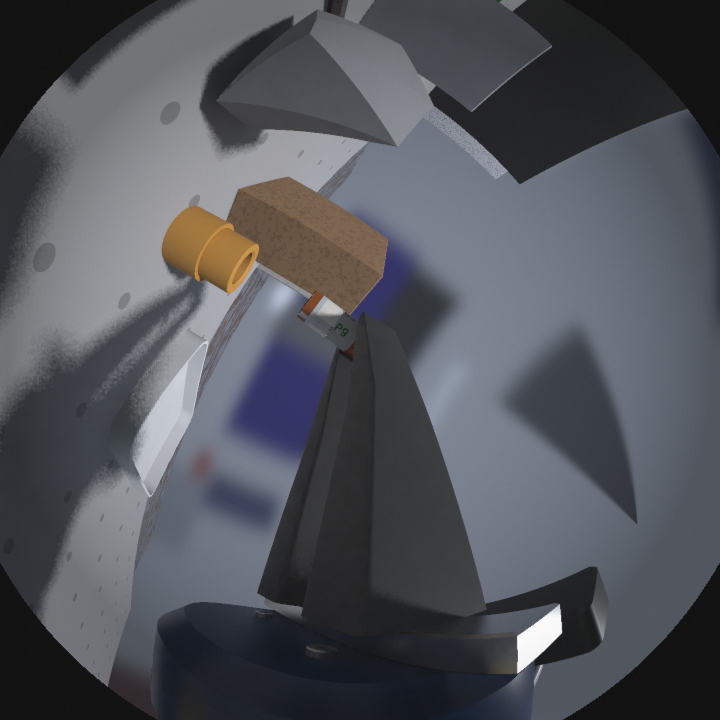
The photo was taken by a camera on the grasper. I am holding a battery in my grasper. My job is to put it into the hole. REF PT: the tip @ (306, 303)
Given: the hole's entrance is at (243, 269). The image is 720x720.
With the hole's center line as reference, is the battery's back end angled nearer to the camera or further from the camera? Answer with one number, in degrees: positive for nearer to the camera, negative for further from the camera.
2.5
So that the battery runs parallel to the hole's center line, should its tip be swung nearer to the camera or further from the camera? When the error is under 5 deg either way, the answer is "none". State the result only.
none
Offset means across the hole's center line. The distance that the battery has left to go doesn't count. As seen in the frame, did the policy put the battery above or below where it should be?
Above
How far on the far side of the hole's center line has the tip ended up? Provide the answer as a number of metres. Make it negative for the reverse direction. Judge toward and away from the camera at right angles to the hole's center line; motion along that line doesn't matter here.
-0.001
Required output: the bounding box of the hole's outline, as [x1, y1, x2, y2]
[233, 253, 253, 285]
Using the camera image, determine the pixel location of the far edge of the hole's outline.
(247, 271)
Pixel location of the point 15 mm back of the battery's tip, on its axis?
(334, 324)
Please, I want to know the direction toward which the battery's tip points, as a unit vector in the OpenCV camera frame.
[-0.77, -0.57, -0.27]
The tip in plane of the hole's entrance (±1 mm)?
No
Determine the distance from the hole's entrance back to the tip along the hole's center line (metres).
0.031
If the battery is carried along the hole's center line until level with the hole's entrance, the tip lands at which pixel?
(244, 266)
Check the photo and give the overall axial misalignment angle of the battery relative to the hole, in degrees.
5.8
